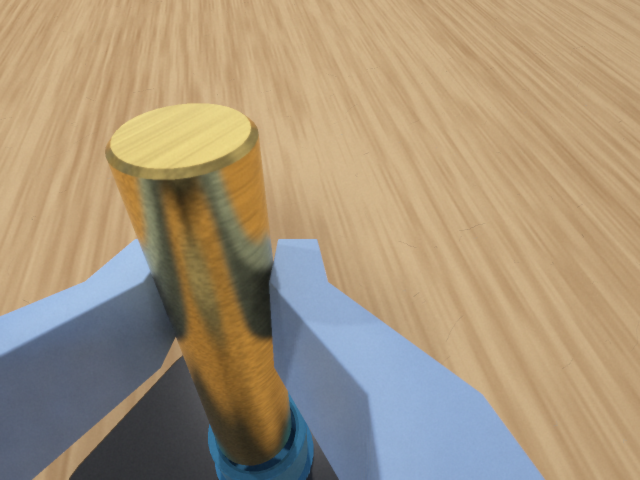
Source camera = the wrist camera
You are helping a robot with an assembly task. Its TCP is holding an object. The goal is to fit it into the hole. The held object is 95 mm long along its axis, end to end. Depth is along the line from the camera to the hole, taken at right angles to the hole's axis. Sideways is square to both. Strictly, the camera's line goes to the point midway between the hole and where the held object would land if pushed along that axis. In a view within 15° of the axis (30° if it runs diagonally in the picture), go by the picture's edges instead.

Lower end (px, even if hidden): (254, 427)
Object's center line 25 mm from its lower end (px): (243, 382)
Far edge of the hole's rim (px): (245, 393)
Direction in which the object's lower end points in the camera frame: [0.01, 0.75, 0.66]
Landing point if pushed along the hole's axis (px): (255, 431)
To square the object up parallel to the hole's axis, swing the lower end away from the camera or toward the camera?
Away
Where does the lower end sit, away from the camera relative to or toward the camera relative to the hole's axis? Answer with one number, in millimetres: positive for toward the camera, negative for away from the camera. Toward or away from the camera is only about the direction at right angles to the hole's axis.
1
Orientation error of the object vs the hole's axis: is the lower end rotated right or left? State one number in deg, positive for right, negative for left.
-2
